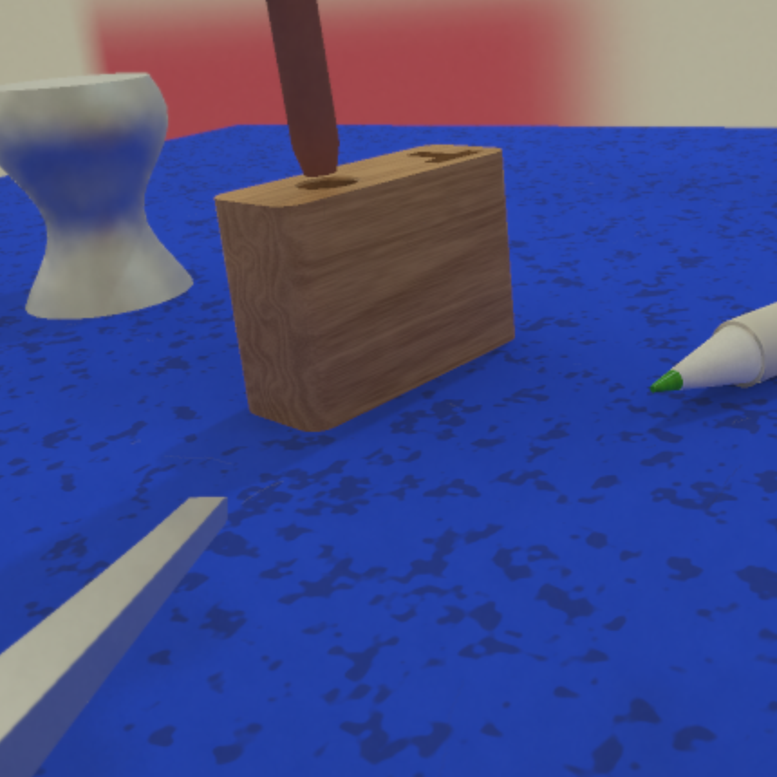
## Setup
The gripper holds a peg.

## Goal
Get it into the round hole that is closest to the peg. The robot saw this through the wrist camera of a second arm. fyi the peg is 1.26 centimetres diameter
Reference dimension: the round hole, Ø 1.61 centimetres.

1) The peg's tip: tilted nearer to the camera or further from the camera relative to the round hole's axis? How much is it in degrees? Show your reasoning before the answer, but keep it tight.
If it were straight, the peg would be seen about 80° from end-on
It's seen about 79° from end-on
Its upper end leans 80 - 79 = 1° nearer to the camera, so its tip points further from the camera
Answer: 1° further
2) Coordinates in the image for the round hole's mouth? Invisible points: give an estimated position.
(327, 182)
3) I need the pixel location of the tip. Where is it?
(320, 173)
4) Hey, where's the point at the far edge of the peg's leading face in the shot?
(320, 170)
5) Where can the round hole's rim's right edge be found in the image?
(357, 179)
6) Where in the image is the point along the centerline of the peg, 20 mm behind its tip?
(307, 97)
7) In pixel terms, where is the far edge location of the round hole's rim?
(327, 177)
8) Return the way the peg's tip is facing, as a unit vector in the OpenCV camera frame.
[0.10, 0.94, 0.34]
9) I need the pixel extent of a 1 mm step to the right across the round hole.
3.8
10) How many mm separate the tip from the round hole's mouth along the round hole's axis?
2.6 mm
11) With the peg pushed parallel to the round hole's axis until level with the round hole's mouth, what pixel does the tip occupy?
(321, 182)
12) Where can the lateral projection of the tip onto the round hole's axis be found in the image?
(326, 173)
